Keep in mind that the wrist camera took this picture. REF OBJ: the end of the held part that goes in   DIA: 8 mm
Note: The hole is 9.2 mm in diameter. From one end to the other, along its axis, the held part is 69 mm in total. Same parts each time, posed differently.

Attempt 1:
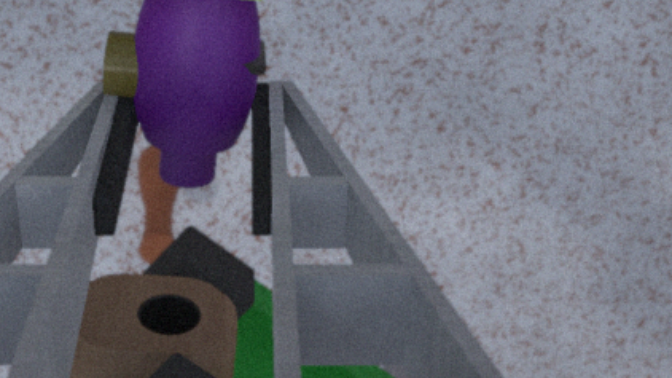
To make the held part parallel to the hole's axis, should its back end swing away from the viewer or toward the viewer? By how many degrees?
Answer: 6° toward
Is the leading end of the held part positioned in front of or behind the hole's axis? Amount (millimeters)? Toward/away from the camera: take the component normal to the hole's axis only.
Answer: 2.1 mm in front

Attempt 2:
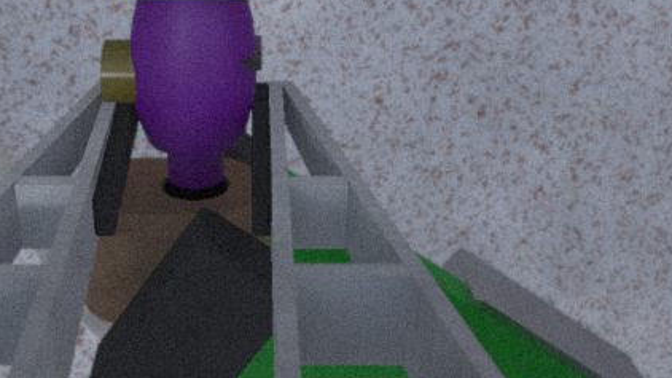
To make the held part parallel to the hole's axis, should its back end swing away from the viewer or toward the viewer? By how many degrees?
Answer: 0°
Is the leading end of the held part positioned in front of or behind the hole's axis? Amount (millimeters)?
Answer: 0.0 mm

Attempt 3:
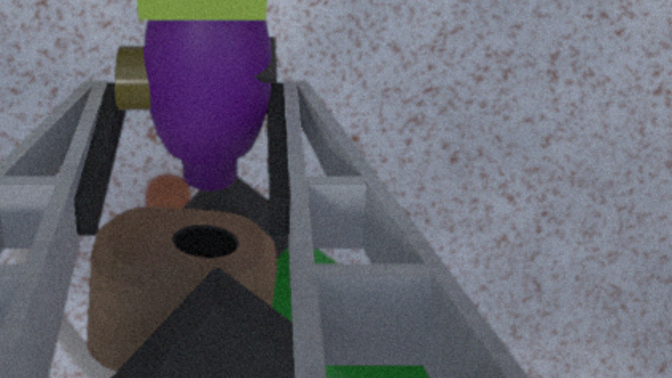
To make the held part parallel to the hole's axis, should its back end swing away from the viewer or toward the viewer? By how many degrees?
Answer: 9° away
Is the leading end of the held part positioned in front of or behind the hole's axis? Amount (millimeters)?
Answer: 0.5 mm behind

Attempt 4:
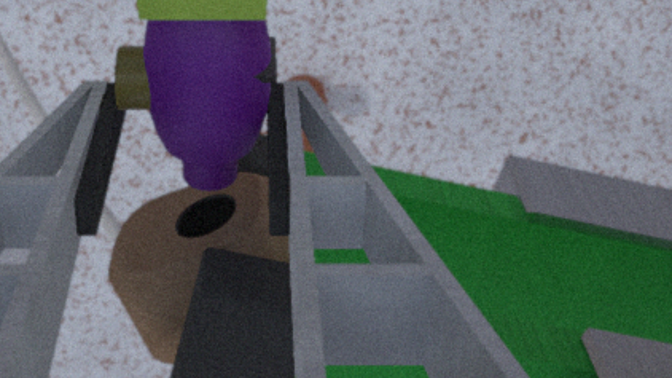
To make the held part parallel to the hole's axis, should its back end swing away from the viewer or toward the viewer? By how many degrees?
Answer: 7° away

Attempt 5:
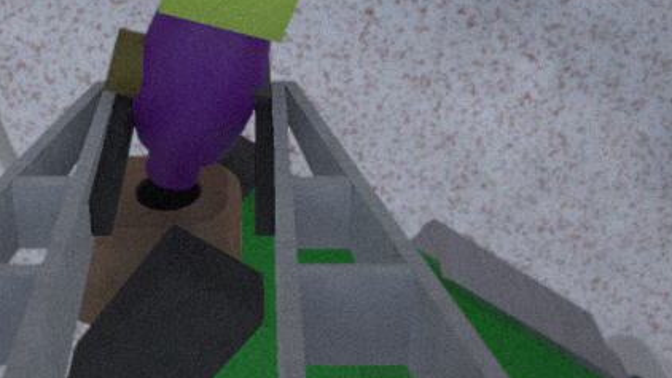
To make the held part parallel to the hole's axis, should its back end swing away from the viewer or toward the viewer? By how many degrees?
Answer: 3° away
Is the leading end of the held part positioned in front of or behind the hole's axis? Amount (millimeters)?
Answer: 0.2 mm in front

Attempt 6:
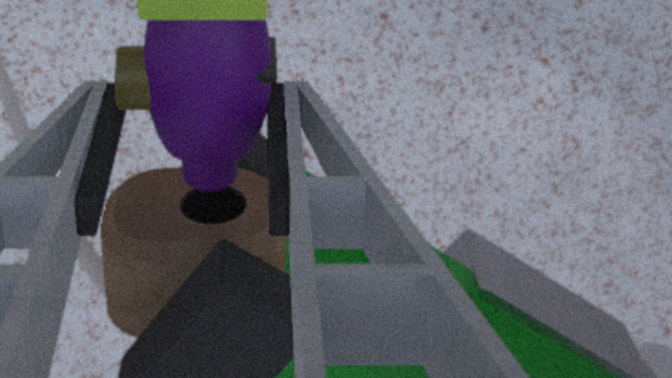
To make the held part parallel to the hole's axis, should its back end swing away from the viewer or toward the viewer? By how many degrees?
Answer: 0°
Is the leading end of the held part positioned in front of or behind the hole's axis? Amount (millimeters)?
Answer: 0.0 mm

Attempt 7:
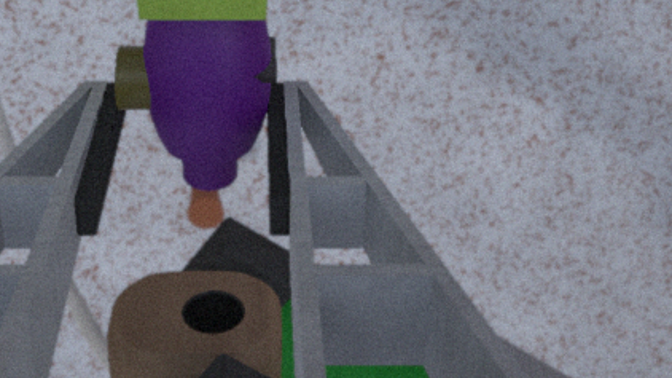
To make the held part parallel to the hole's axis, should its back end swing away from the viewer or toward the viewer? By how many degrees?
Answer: 0°
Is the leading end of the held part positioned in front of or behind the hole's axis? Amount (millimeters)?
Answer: 0.0 mm
